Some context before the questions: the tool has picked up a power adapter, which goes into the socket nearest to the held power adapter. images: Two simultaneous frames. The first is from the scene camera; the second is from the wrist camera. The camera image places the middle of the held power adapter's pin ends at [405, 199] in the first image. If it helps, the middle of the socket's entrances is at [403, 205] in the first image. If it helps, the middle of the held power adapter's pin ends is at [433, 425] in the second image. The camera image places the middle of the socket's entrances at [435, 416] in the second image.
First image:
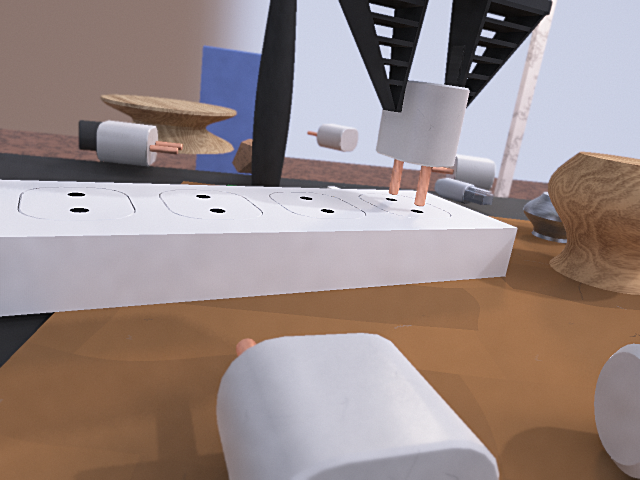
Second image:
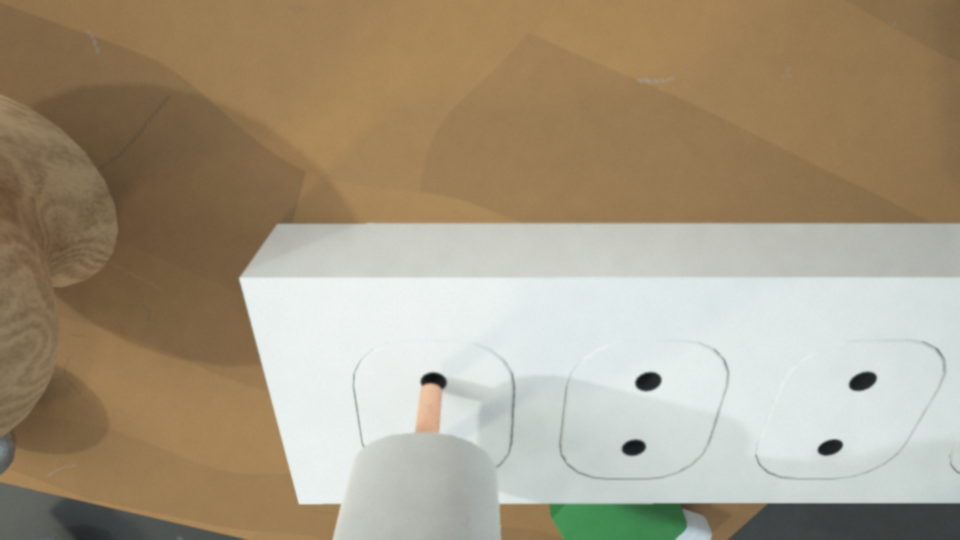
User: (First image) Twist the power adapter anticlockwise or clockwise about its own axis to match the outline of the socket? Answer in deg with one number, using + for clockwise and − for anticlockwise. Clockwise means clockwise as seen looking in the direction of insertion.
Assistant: 0
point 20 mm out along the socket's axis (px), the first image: [412, 159]
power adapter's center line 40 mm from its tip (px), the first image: [423, 104]
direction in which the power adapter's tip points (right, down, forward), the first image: [-0.13, 0.95, 0.29]
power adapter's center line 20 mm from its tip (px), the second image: [425, 515]
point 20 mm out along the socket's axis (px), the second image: [428, 502]
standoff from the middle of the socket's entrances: 2.6 mm
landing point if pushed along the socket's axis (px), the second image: [433, 415]
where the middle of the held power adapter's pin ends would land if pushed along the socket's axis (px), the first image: [404, 205]
